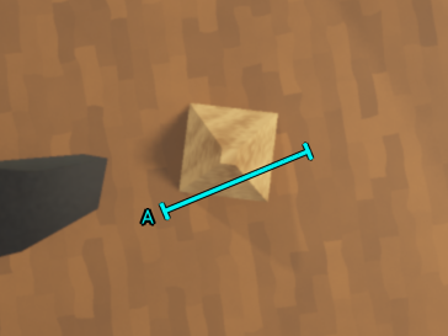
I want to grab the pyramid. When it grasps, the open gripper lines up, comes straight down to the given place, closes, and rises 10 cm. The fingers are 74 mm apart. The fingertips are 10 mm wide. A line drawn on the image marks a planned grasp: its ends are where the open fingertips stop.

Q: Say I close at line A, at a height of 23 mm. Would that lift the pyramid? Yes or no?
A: No
